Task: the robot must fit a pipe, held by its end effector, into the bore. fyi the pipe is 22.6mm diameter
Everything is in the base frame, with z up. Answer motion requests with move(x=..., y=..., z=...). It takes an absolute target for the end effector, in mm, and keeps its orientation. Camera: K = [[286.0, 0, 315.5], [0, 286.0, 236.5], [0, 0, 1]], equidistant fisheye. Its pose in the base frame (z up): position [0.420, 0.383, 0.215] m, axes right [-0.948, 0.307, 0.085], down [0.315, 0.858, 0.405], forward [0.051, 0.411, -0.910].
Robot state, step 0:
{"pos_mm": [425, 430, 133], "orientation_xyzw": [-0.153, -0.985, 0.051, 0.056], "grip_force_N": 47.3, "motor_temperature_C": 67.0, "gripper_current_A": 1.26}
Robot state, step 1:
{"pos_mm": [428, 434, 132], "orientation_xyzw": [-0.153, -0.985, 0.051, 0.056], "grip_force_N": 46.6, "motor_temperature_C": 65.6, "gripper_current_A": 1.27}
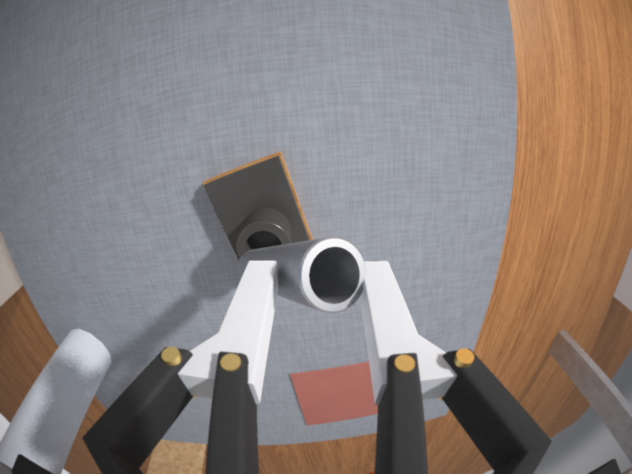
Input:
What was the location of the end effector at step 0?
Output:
[425, 430, 133]
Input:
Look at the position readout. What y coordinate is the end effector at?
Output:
434
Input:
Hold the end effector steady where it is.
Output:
move(x=428, y=434, z=132)
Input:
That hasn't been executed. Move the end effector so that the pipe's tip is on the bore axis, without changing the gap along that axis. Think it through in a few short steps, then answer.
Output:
Now at [428, 434, 132]
Move by [-6, -4, 0]
x: 428 - 6 = 422
y: 434 - 4 = 430
z: 132 + 0 = 132
Answer: move(x=422, y=430, z=132)
